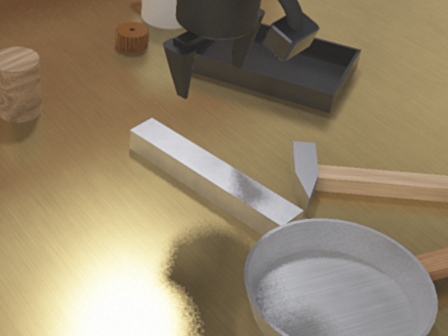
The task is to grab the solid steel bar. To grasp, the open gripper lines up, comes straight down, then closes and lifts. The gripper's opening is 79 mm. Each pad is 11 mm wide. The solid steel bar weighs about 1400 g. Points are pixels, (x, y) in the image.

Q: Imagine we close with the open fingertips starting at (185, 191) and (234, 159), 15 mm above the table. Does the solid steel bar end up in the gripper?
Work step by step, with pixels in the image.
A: Way in: clear.
The fingers overlap it by 11 mm from their tips.
Width at the pads: 33 mm
Once gripped, the pads press on it head-on.
Weight: about 1400 g
Center of mass: (210, 177), 1 mm horizontally from the middle of where it's gripped
The pads can hold that.
Answer: Yes
